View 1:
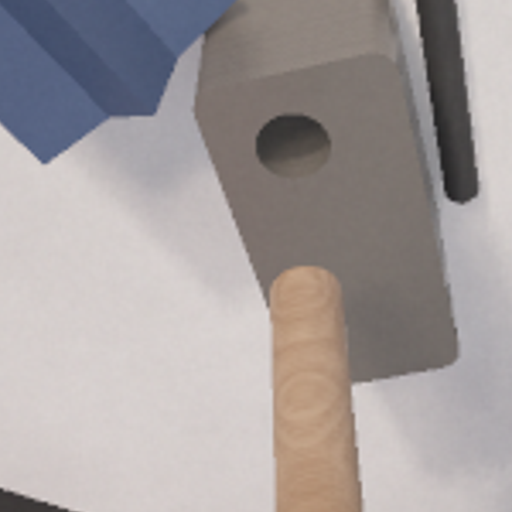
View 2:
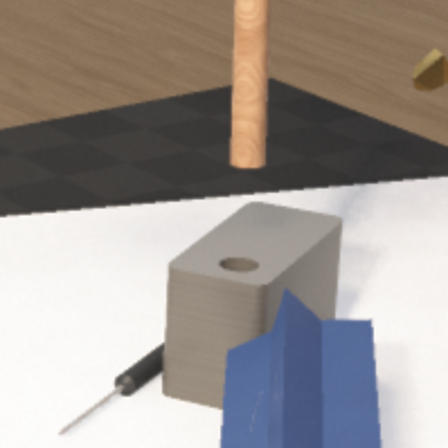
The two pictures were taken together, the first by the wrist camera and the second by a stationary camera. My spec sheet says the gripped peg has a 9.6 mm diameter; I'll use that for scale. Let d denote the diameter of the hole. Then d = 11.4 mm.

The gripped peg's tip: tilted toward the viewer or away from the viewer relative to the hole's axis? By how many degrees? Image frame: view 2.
1° toward

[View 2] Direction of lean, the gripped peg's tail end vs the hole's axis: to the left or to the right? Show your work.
Tip at (248, 163)
30 mm back along its center line: (250, 60)
If it were straight, that would be at (254, 61)
The difference has a component of 3.2 px to the left
At about 3.67 px/mm, that's 3.2 / 3.67 = 0.9 mm
Its tail end leans asin(0.9 / 30) = 2° that way, so its tip points to the right
So: left

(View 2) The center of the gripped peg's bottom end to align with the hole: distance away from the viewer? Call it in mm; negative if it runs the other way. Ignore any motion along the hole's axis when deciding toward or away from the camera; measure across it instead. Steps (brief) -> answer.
View 2: tip at (248, 163), hole at (239, 264)
View 1: tip at (306, 294), hole at (293, 146)
Let g be the gap along the axis, d the offset away from view 2's camera, and s the offset to the right in view 2
s ≈ 0.8 mm
In view 2 it looks 28.9 mm out along the axis: 0.93 g + 0.37 d = 28.9
In view 1 it looks 1.9 mm across the axis (right is positive): 0.6 d - 0.8 s = 1.9
Solving: g = 29.4 mm, d = 4.2 mm
So: -4.2
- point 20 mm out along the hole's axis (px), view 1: (292, 228)
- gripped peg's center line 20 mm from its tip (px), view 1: (312, 403)
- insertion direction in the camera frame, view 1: [-0.04, -0.70, 0.71]
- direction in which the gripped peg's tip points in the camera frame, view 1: [-0.07, -0.70, 0.71]
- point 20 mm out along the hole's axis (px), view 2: (243, 199)
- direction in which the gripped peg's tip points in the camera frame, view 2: [0.04, 0.94, 0.33]
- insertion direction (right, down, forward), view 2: [0.01, 0.93, 0.36]
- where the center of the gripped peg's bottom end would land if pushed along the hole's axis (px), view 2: (242, 259)
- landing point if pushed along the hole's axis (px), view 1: (305, 168)
